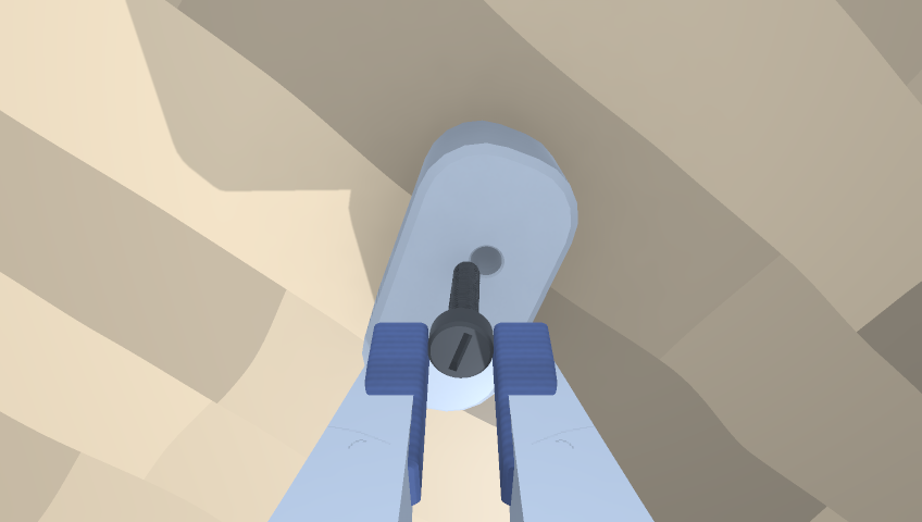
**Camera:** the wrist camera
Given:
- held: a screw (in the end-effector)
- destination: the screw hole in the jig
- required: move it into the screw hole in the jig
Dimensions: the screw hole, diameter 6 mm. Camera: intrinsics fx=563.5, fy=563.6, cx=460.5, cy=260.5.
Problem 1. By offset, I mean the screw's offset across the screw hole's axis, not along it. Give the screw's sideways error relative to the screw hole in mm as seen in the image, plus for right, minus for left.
-3.8 mm
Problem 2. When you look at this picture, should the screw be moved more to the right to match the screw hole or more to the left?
right
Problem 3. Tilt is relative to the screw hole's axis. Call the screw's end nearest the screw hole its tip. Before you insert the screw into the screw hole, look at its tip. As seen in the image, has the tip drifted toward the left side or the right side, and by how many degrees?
The right side, 2 degrees
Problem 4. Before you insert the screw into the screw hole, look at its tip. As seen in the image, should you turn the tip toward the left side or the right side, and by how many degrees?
The left side, 2 degrees
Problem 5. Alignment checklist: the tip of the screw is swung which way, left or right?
right
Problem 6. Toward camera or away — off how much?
0.9 mm away from the camera.
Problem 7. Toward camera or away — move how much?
0.9 mm toward the camera.
